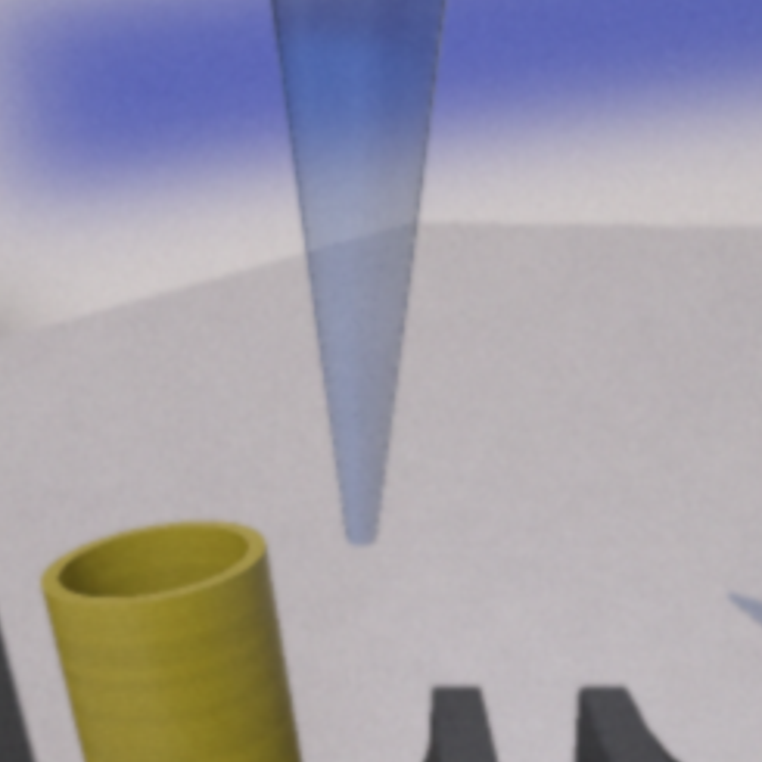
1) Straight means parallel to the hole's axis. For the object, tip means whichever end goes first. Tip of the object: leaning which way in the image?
Left
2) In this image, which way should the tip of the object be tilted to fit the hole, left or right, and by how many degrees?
Right, 6.7 degrees
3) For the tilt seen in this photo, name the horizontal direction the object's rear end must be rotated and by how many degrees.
Left, 6.7°
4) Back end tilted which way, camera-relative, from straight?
Toward the camera.
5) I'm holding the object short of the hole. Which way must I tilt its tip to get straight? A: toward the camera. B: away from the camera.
A
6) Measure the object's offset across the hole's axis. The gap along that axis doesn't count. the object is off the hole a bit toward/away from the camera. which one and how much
toward, 7.2 mm
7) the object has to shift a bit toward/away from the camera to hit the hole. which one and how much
away, 7.2 mm
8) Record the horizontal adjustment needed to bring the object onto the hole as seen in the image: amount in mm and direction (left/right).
16.9 mm left
